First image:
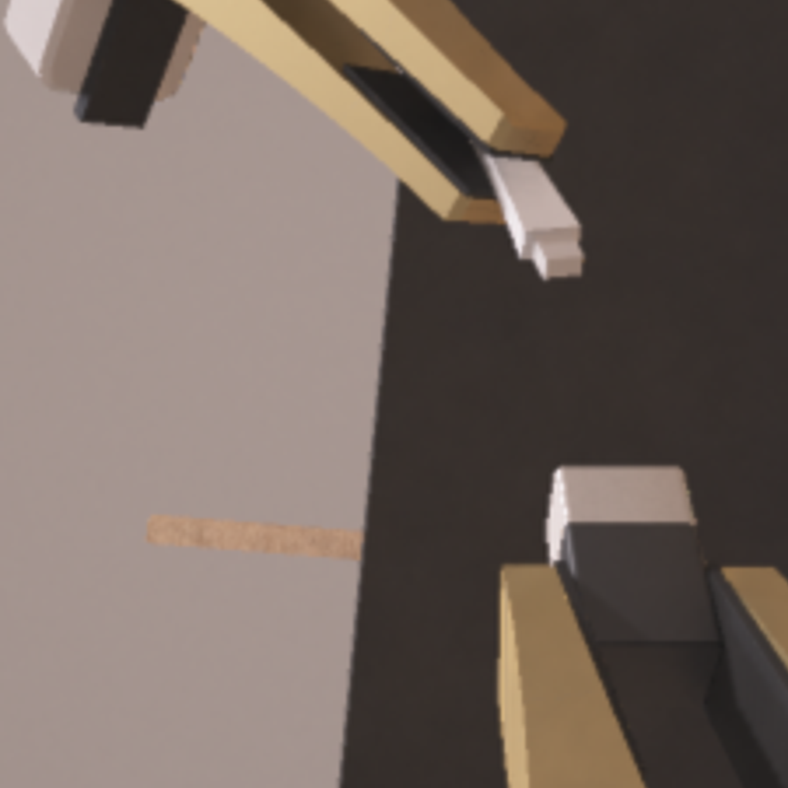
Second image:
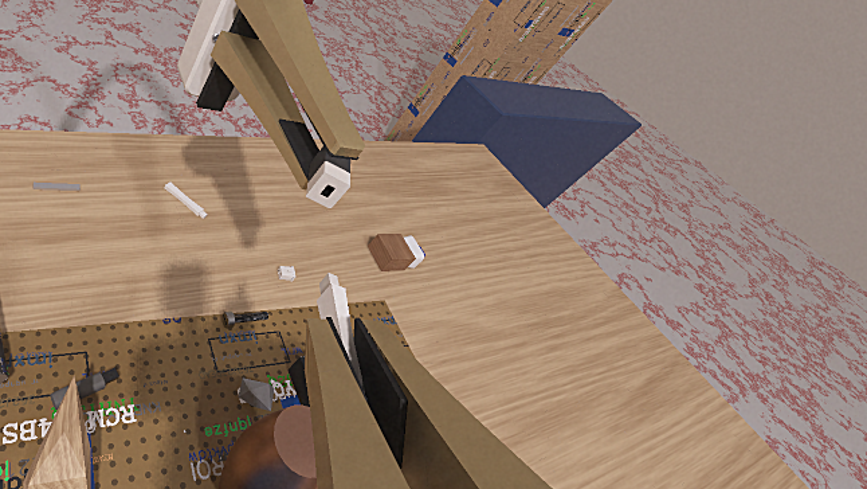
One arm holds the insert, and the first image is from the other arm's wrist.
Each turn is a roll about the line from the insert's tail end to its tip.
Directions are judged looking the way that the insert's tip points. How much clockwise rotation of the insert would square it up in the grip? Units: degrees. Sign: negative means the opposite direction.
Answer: -26
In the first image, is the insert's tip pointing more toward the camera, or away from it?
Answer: Toward
